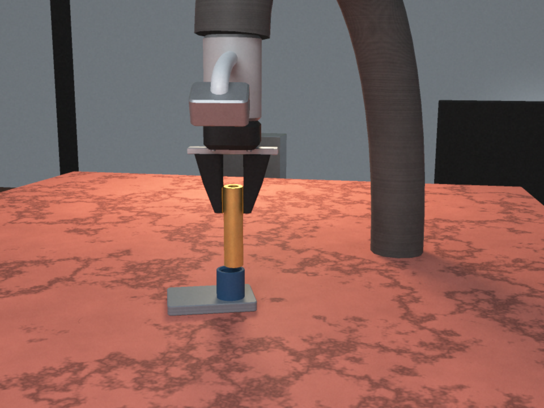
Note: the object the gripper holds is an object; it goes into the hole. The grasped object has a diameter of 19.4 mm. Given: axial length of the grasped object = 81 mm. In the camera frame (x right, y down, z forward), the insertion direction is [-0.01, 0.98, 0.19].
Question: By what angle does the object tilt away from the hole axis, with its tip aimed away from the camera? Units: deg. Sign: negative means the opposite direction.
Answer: +3
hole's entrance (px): (230, 269)
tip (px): (233, 264)
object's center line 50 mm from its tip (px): (233, 216)
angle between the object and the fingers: 3 degrees
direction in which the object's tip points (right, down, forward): [-0.01, 0.97, 0.24]
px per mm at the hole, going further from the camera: 0.3
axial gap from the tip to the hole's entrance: 6.4 mm
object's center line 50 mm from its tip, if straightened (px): (233, 216)
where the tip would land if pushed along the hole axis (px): (233, 270)
